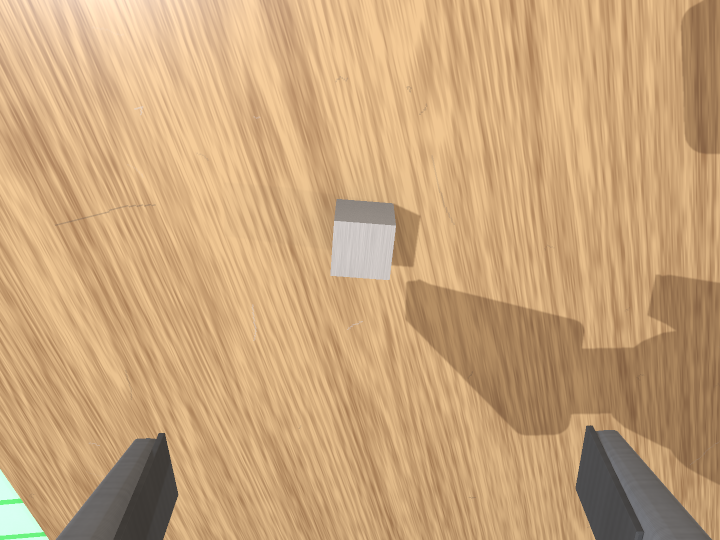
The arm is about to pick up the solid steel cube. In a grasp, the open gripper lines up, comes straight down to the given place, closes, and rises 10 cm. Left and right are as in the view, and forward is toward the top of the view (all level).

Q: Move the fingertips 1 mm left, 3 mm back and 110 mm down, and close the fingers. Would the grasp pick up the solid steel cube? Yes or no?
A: Yes

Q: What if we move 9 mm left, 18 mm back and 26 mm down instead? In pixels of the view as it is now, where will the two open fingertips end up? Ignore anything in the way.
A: (173, 439) and (495, 434)
